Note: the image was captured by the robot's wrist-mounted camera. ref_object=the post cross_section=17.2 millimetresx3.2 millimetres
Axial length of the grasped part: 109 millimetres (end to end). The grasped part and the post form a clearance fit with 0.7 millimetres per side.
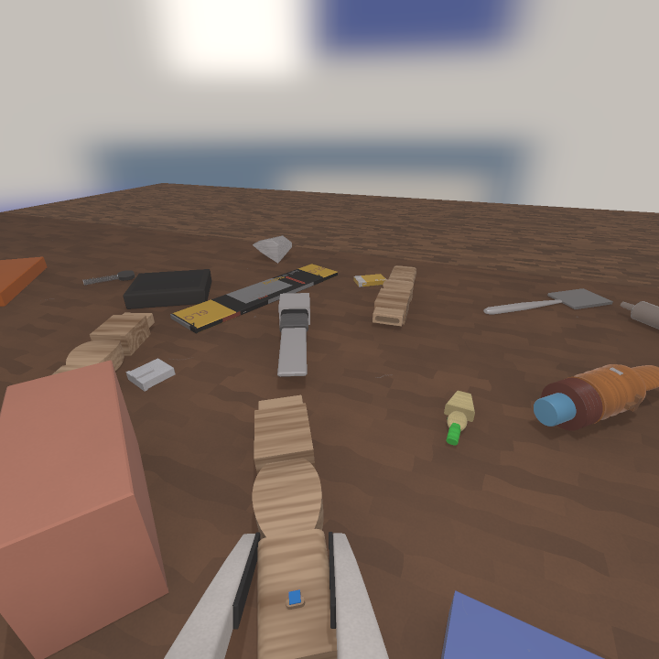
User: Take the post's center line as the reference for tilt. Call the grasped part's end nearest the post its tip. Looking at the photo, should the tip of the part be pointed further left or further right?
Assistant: It should be pointed further right.
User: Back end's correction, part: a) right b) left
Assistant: b
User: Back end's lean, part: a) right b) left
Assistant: a
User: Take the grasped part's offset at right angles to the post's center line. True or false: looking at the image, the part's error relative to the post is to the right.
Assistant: False
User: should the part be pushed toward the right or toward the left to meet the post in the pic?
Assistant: toward the right
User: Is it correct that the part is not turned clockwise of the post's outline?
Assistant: Yes
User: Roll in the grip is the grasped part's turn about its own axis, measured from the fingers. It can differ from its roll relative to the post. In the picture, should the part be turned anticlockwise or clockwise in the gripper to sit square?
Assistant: clockwise
